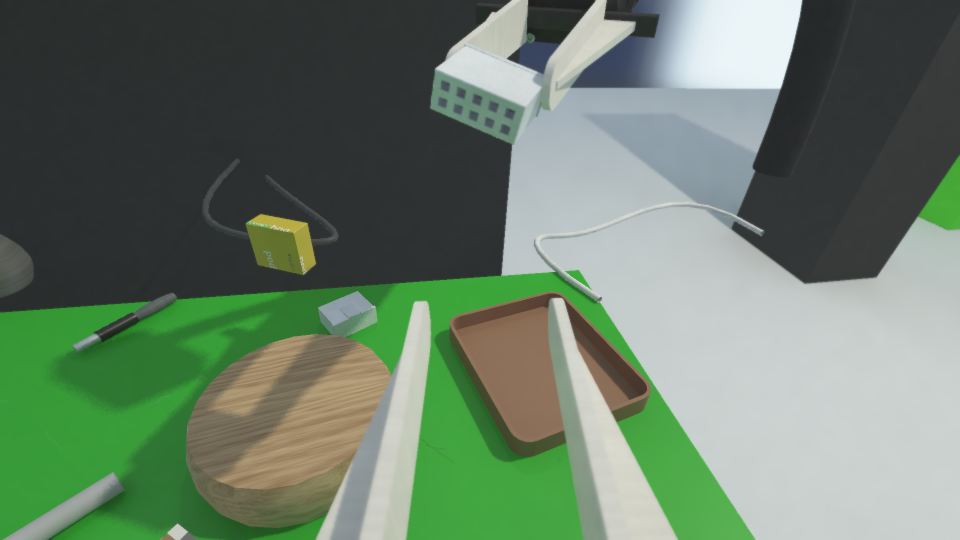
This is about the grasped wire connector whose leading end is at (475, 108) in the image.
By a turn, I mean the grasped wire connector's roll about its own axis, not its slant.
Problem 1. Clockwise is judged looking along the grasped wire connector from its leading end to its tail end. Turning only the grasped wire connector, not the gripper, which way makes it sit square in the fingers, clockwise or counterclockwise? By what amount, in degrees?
Counterclockwise, 15°

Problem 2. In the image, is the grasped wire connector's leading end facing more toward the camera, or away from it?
Toward

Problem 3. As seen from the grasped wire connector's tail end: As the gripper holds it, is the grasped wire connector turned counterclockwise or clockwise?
Counterclockwise

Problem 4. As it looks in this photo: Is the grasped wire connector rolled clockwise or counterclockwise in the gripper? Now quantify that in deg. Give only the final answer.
Clockwise, 15°
